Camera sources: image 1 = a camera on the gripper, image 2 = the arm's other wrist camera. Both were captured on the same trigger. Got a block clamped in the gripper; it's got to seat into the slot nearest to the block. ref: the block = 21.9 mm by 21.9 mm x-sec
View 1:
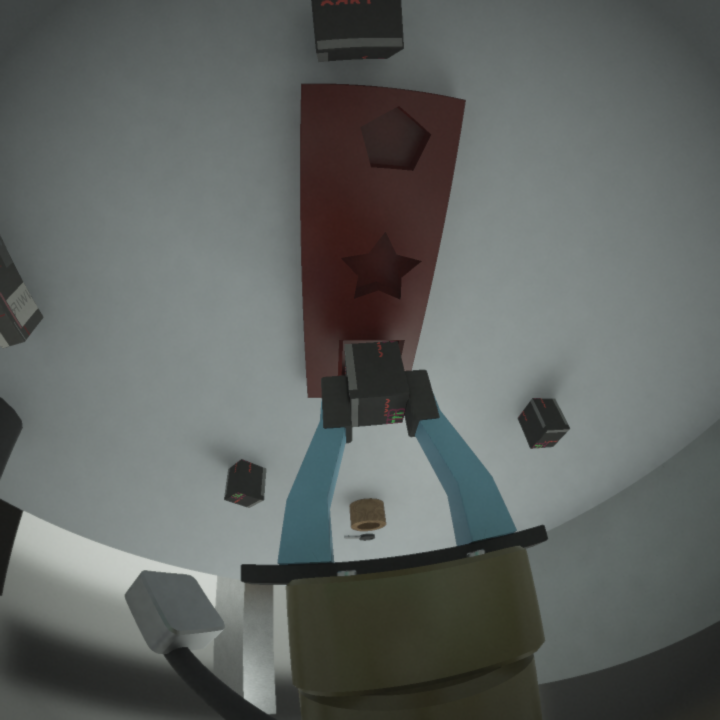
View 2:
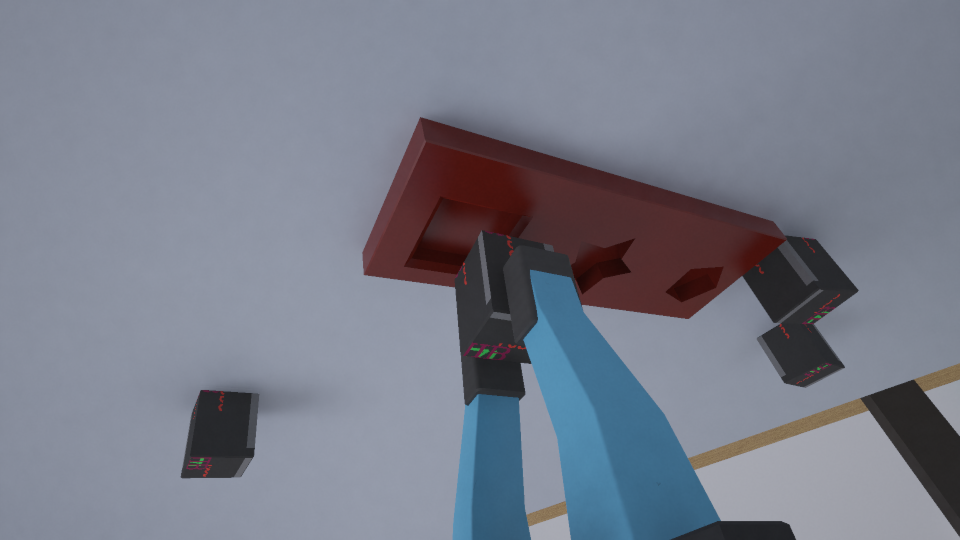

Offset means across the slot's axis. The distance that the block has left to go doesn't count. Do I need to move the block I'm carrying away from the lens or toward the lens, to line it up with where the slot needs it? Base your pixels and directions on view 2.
I need to move it toward the lens.

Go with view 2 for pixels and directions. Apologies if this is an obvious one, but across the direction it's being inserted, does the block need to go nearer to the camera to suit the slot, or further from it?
nearer

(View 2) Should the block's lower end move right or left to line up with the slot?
left

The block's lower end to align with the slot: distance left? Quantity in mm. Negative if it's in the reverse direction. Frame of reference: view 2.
8.4

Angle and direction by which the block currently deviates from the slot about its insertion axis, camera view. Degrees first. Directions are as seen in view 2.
4° counterclockwise

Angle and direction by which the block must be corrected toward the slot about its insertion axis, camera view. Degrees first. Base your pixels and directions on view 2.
4° clockwise

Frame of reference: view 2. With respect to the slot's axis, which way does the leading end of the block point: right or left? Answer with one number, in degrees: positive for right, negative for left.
6

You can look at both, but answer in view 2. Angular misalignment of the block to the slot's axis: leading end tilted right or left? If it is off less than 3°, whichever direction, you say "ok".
right

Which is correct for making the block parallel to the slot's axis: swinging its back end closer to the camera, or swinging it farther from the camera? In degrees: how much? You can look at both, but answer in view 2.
2° farther

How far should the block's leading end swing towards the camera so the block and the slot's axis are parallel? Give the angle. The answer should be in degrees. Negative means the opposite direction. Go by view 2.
2
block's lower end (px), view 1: [370, 358]
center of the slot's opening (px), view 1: [369, 363]
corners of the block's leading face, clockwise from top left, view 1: [345, 344], [395, 340], [391, 372], [346, 375]
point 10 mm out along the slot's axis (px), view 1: [371, 379]
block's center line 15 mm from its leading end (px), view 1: [374, 386]
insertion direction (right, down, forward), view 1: [-0.07, -0.70, 0.71]
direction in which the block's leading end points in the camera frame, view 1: [-0.09, -0.77, 0.64]
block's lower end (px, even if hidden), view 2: [502, 261]
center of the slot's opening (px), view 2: [467, 242]
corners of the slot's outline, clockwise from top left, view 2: [444, 203], [524, 220], [486, 274], [412, 263]
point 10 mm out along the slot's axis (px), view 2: [473, 268]
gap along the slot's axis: 6.8 mm
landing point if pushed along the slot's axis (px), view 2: [497, 244]
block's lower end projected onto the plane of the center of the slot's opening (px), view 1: [368, 348]
